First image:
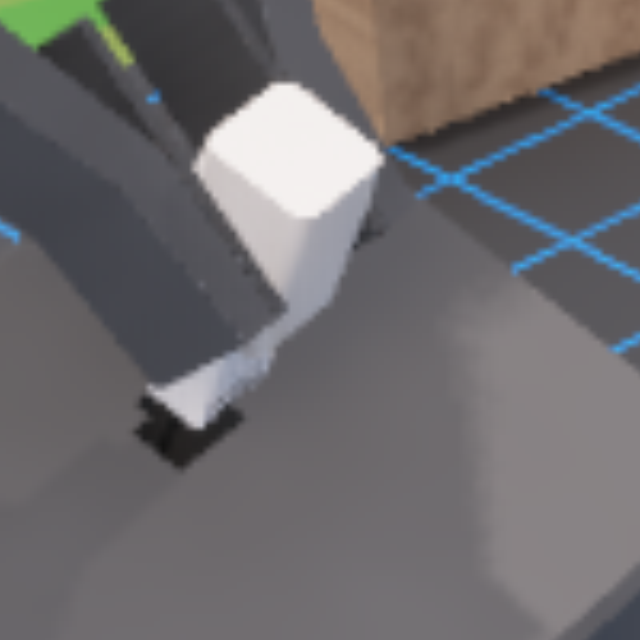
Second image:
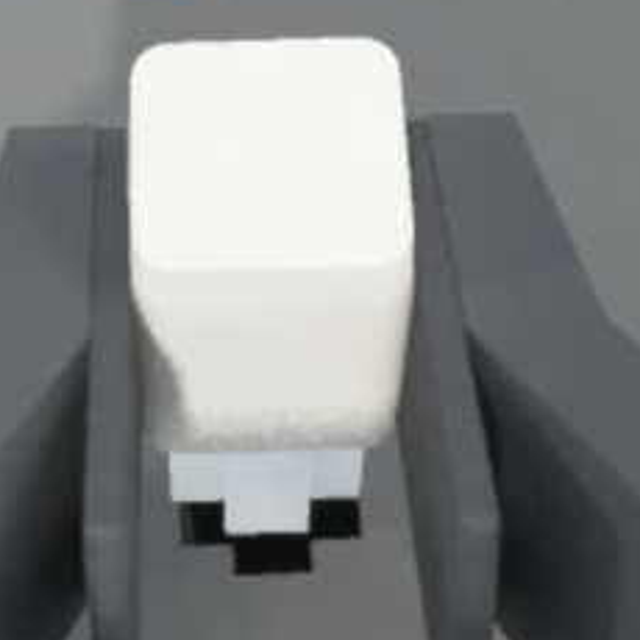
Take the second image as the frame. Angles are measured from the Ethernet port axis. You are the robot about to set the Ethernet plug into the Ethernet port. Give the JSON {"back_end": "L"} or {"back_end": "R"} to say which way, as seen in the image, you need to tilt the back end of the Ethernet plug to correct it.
{"back_end": "L"}

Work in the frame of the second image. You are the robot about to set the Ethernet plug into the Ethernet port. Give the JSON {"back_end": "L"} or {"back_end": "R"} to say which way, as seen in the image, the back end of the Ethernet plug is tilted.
{"back_end": "R"}

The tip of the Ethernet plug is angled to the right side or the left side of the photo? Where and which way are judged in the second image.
It is angled to the left side.
